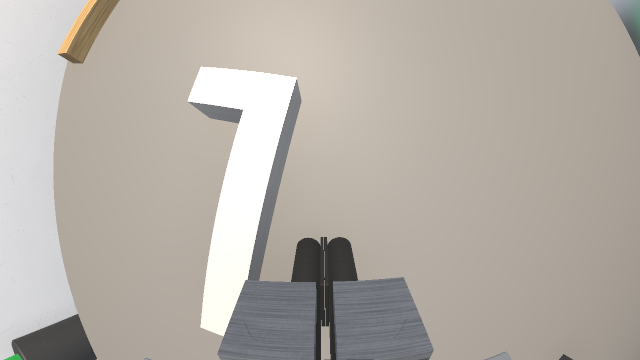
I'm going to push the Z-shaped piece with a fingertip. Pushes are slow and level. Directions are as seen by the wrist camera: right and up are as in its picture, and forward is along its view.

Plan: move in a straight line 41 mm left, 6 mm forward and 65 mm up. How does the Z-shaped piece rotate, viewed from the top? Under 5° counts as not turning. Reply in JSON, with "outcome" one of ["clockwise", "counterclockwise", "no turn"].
{"outcome": "counterclockwise"}

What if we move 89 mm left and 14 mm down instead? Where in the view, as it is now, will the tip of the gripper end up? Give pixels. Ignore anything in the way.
[152, 270]

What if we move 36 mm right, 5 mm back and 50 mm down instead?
[396, 349]
